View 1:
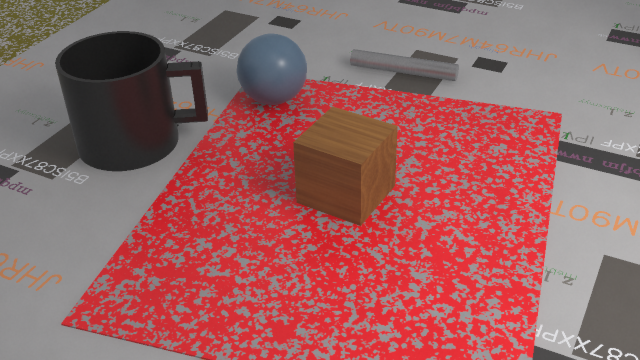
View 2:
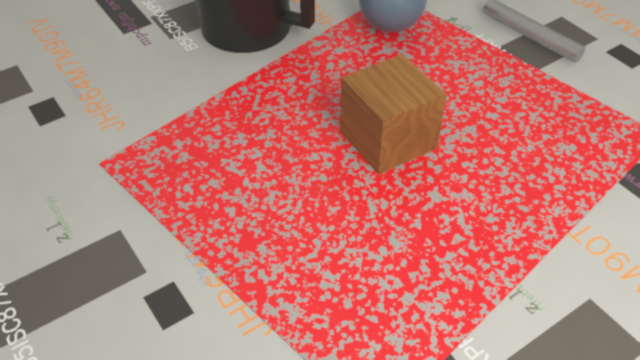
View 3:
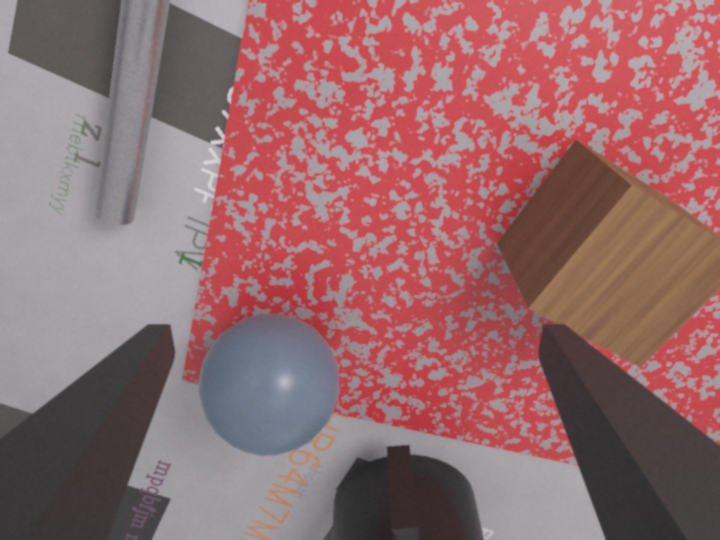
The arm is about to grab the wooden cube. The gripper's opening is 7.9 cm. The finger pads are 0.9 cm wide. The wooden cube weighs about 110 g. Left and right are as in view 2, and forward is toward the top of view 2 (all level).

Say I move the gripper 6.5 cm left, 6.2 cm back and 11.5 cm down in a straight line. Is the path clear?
No.
